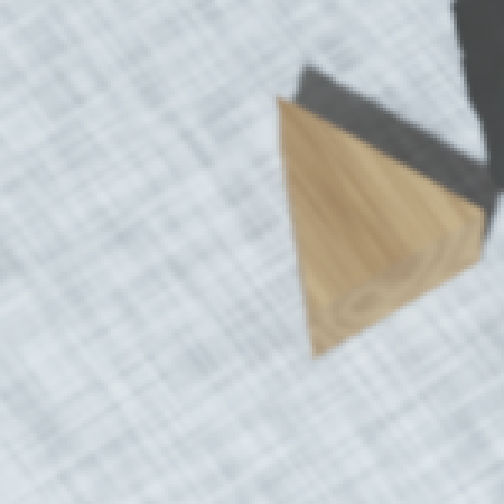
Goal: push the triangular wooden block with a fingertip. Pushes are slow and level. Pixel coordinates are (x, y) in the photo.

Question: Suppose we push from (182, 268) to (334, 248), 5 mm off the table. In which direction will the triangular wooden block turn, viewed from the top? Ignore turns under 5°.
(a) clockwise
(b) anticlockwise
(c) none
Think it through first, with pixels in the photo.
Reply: In the photo, it goes mostly right.
The center of mass is at (356, 230). Projected to the push's height, it's at (356, 245).
The push's line passes through the center of mass.
Pushing right, through the center of mass, slides it with almost no turn.
Answer: c
